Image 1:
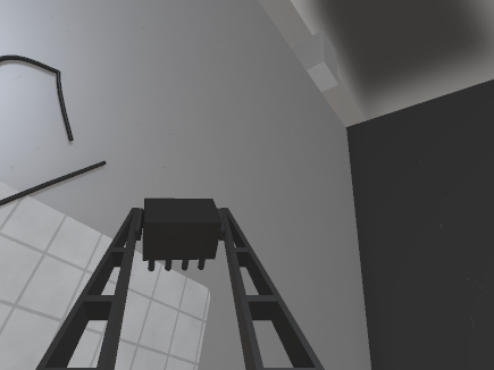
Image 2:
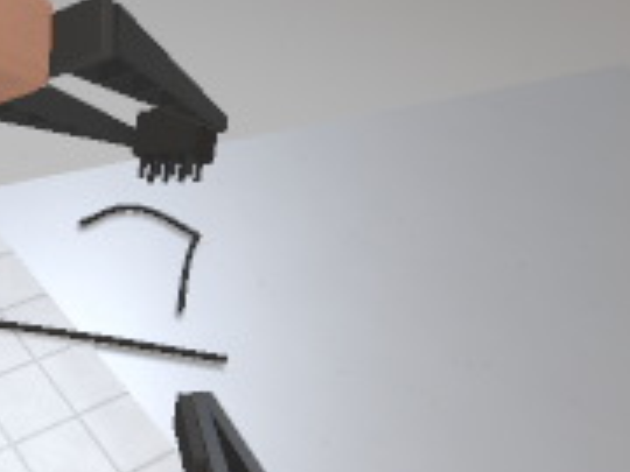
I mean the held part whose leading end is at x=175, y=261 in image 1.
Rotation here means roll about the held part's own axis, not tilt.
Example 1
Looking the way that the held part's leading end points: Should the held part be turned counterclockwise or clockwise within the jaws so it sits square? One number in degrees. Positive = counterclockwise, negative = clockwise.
-7

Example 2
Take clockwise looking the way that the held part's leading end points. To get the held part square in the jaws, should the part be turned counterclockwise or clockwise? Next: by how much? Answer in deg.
7 deg clockwise

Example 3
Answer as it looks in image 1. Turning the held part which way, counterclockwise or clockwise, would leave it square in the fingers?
Clockwise
